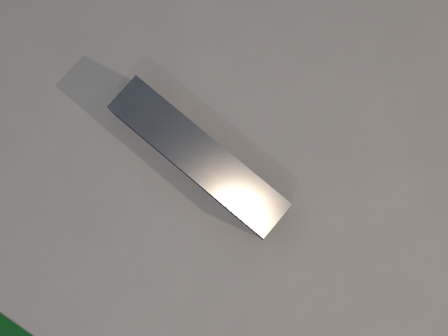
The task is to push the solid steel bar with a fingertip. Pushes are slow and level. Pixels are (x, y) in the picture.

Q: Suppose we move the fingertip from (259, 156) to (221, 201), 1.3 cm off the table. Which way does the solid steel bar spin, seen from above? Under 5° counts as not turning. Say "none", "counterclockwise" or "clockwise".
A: clockwise
